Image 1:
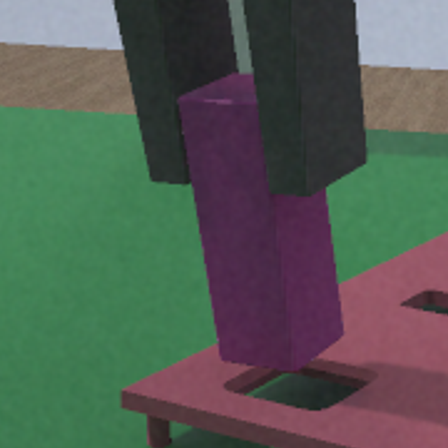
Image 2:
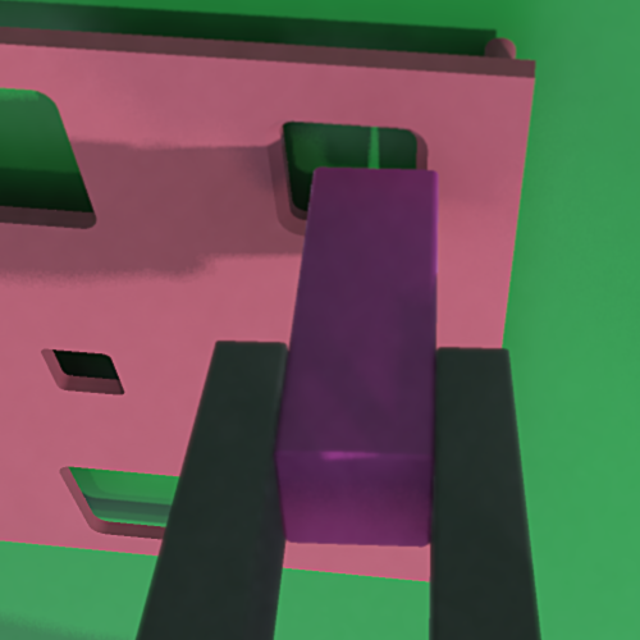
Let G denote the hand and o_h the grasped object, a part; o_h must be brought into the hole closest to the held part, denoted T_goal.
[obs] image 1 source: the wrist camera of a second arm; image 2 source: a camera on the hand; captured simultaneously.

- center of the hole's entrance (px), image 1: [302, 380]
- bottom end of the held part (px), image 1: [283, 348]
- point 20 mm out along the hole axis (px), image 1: [302, 294]
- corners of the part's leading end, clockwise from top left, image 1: [221, 361], [272, 325], [343, 335], [295, 372]
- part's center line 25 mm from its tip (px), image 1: [268, 243]
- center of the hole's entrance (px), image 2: [349, 185]
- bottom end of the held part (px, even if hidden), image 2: [376, 216]
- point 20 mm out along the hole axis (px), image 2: [332, 272]
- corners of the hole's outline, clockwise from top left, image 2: [276, 128], [415, 137], [415, 236], [289, 227]
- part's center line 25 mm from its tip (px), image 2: [369, 319]
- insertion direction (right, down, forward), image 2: [0.11, -0.83, 0.55]
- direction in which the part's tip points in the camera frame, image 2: [0.03, -0.76, 0.65]
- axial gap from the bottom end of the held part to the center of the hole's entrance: 6.2 mm
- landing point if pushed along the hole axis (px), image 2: [381, 191]
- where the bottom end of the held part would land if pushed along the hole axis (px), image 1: [283, 374]
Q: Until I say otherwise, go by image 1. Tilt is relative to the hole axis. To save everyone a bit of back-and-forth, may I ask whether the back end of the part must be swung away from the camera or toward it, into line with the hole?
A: Away
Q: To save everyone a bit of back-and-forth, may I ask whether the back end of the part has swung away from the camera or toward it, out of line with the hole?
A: Toward
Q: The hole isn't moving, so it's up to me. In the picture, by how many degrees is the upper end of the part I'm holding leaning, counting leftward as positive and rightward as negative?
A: 8°
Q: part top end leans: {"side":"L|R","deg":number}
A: {"side":"L","deg":8}
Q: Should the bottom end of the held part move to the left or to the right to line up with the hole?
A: right
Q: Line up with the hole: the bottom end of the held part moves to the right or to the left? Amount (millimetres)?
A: 4.1 mm right
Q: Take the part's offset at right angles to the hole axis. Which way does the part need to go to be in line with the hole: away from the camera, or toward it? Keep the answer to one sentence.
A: It needs to go toward the camera.
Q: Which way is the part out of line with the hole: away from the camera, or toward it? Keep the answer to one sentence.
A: It is out of line away from the camera.
